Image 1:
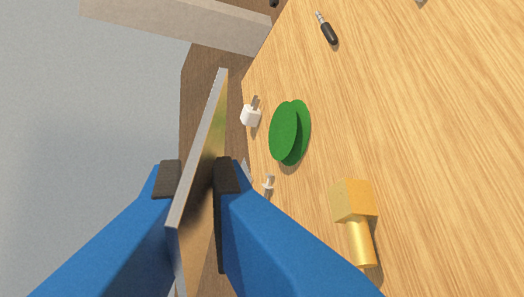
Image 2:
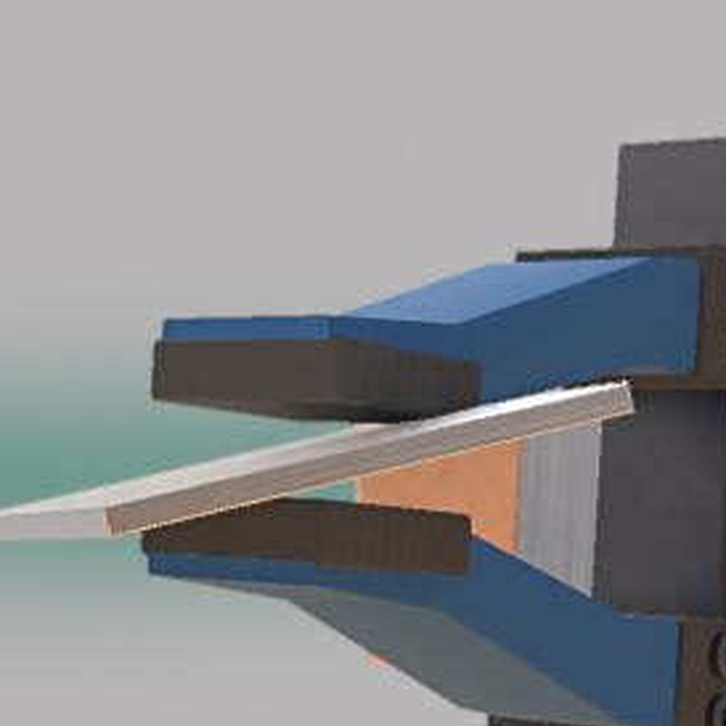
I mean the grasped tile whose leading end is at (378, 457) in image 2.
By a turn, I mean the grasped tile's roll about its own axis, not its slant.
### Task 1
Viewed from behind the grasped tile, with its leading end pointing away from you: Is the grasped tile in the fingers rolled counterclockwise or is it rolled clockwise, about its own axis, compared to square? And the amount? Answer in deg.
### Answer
clockwise, 17°
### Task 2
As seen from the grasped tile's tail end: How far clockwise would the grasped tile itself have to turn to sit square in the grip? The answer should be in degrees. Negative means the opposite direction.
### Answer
-17
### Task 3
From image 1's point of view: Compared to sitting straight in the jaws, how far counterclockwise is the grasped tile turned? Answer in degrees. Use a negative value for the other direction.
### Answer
-17
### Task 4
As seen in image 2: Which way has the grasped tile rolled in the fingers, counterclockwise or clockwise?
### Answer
counterclockwise
